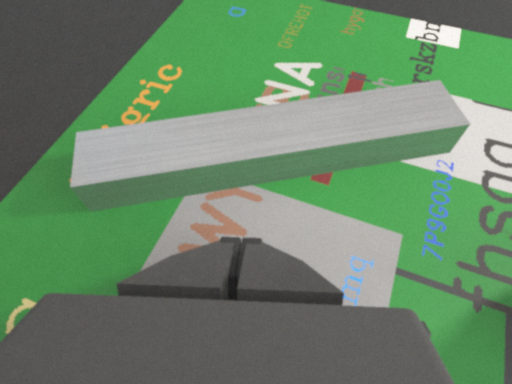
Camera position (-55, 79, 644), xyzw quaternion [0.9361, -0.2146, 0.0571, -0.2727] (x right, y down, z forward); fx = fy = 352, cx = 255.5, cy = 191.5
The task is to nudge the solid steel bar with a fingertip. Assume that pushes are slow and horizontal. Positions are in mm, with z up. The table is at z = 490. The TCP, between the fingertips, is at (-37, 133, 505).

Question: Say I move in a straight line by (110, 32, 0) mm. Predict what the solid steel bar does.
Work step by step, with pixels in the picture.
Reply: The push goes from (241, 257) to (405, 121).
In the picture, it goes mostly right.
The center of mass is at (273, 143). Projected to the push's height, it's at (273, 138).
The push's line passes below the center of mass.
Pushing right, below the center of mass, turns it counterclockwise.
Answer: It slides, and turns counterclockwise by about 10° (seen from above).

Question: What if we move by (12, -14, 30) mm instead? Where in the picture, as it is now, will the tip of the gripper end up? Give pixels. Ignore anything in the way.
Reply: (286, 244)

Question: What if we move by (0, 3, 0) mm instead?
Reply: (238, 251)
